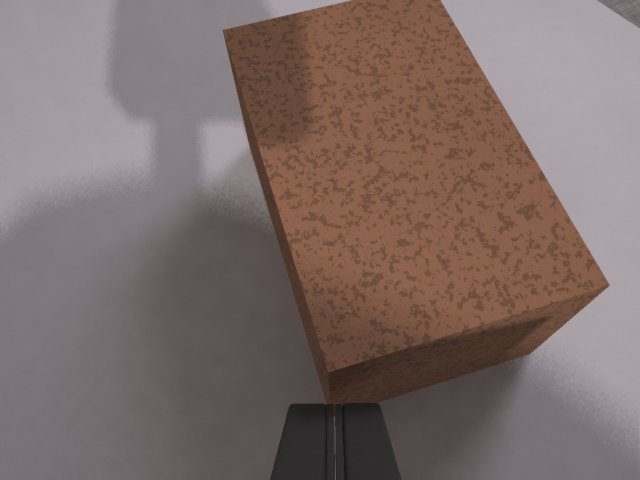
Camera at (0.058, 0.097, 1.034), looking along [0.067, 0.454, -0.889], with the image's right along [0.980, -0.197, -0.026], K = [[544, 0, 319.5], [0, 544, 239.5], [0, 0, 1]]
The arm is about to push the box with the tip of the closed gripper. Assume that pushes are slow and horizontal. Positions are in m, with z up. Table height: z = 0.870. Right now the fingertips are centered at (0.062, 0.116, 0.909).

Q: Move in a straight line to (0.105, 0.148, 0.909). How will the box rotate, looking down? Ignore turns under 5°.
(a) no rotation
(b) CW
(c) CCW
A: c
